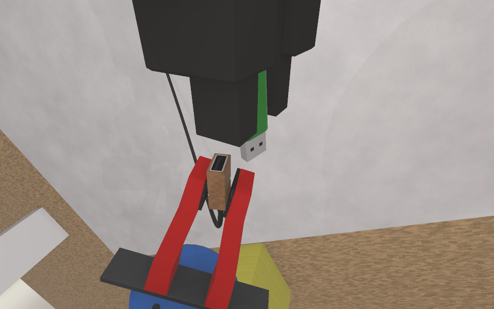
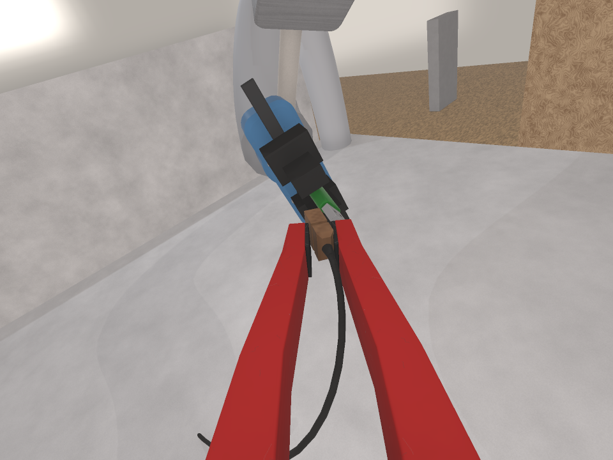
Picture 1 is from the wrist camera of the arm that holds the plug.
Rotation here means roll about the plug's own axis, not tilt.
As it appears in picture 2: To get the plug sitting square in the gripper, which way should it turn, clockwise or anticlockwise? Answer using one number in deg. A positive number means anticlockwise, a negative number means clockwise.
-19.0
